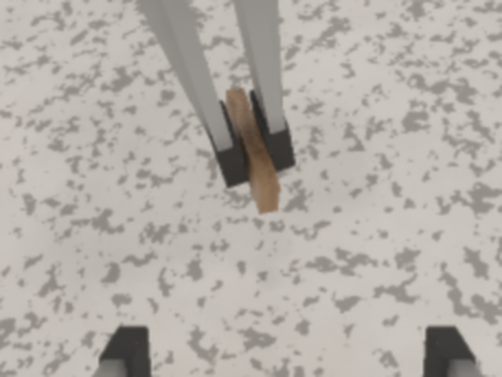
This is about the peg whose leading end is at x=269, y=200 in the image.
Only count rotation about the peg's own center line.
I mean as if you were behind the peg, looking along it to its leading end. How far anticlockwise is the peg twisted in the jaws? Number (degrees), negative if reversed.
12
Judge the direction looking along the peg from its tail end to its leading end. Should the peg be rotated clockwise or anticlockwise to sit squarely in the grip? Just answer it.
clockwise
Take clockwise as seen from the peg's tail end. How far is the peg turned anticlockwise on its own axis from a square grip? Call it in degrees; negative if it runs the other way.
12
